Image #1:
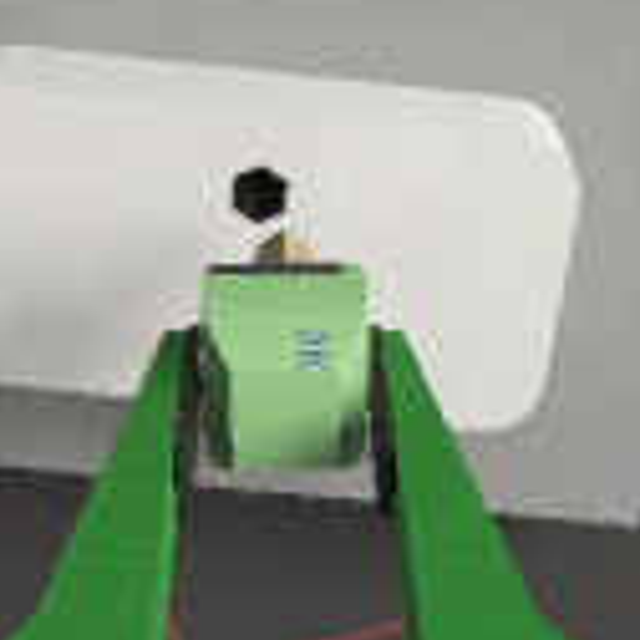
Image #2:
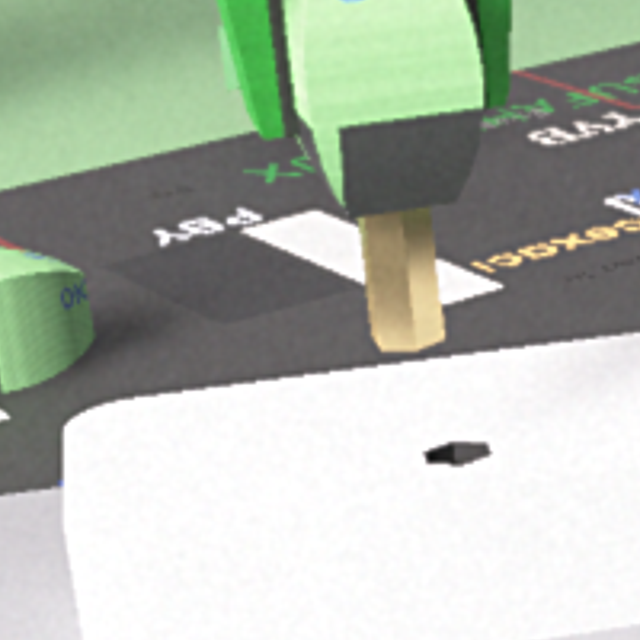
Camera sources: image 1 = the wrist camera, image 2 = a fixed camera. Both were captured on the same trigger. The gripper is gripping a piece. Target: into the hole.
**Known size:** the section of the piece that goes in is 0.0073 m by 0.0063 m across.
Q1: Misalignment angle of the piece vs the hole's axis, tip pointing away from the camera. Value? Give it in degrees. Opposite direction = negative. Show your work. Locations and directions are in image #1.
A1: If it were straight, the piece would be seen about 22° from end-on
It's seen about 22° from end-on
Its back end leans 22 - 22 = 0°
Answer: 0
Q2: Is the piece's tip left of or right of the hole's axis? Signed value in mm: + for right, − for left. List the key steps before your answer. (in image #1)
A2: Tip at (284, 258), hole at (259, 194)
Gap along the axis ≈ 11.2 mm
Pushed straight in, it lands at (283, 222)
Its miss has a component of 24.6 px right
Scale that way ≈ 8.64 px/mm
Offset = 24.6 / 8.64 = 2.8 mm
Answer: 2.8
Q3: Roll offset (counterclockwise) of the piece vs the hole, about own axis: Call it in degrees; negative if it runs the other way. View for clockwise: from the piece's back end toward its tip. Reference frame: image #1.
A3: 7
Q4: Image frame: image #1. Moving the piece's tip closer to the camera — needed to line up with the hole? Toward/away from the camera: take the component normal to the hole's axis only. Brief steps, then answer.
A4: Image #1: tip at (284, 258), hole at (259, 194)
Image #2: tip at (408, 339), hole at (457, 453)
Let g be the gap along the axis, d the offset away from image #1's camera, and s the offset to the right in image #1
s ≈ 2.8 mm
In image #1 it looks 6.9 mm out along the axis: 0.34 g + 0.94 d - 0.02 s = 6.9
In image #2 it looks 11.5 mm out along the axis: 0.93 g + 0.36 d - 0.07 s = 11.5
Solving: g = 11.3 mm, d = 3.3 mm
Answer: yes
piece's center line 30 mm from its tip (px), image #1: (285, 374)
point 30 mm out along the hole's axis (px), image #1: (256, 296)
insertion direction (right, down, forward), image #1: [0.00, -0.47, 0.88]
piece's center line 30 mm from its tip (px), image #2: (372, 35)
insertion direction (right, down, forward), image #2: [0.03, 0.92, 0.38]
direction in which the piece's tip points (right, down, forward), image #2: [0.03, 0.92, 0.38]
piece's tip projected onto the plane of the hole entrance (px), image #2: (421, 446)
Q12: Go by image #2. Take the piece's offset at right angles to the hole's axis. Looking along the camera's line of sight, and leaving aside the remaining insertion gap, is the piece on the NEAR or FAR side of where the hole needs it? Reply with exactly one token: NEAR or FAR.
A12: FAR
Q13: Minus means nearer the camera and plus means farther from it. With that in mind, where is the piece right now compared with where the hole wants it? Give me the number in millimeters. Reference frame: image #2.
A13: +2.8 mm
